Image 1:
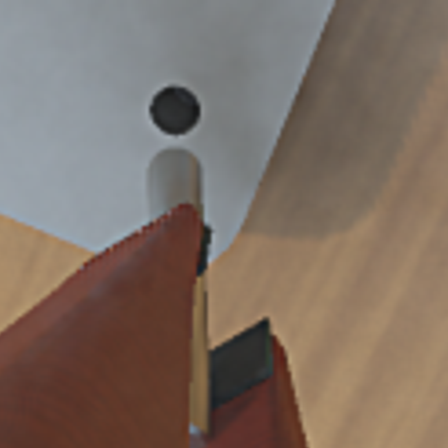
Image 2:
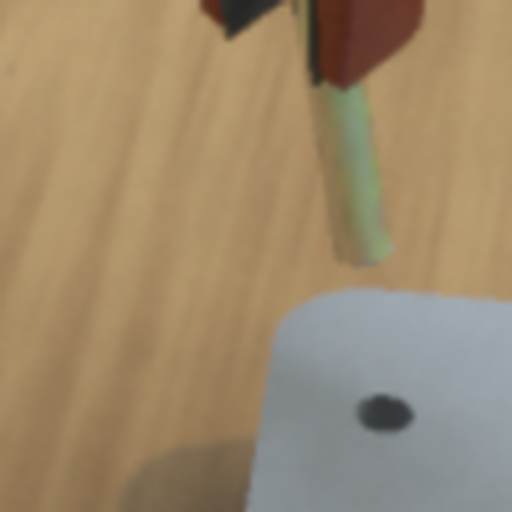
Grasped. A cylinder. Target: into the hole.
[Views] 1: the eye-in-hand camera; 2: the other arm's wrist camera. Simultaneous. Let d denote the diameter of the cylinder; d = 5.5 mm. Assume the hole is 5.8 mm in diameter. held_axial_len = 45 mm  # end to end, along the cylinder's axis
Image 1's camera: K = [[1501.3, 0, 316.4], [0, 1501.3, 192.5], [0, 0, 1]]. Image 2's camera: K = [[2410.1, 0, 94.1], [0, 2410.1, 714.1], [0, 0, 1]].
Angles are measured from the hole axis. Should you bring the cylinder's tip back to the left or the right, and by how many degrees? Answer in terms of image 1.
The right, 9°
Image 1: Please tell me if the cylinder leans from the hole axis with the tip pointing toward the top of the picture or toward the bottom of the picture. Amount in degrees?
16° up
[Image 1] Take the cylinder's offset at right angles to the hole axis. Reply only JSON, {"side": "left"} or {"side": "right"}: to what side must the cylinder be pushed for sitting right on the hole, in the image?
{"side": "left"}
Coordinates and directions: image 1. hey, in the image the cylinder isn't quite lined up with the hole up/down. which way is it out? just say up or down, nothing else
down
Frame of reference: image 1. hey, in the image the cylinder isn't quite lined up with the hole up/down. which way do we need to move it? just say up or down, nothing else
up
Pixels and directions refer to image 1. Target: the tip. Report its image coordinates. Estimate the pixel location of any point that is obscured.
[174, 168]
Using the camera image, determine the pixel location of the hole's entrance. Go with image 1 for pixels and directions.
[175, 110]
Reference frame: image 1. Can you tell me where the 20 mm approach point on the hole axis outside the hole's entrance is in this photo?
[143, 150]
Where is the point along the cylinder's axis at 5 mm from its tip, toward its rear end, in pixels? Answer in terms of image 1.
[175, 193]
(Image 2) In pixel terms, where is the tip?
[365, 256]
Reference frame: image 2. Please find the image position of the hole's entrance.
[384, 414]
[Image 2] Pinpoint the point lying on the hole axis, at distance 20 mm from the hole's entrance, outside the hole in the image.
[403, 249]
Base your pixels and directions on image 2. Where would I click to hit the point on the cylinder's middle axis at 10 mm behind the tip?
[348, 156]
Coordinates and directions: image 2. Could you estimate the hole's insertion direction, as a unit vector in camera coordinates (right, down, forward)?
[0.00, 0.67, 0.74]
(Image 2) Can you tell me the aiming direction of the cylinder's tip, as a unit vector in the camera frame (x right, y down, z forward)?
[0.21, 0.81, 0.55]
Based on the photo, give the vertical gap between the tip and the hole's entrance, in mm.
18.0
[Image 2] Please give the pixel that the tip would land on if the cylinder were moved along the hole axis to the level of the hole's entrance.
[350, 403]
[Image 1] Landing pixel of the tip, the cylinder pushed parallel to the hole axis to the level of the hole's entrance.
[199, 130]
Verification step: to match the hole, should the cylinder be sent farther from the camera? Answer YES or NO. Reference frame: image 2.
NO
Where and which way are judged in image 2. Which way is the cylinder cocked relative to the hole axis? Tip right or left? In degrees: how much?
14° right
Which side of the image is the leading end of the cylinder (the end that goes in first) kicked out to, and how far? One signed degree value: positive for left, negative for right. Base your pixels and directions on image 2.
-14°
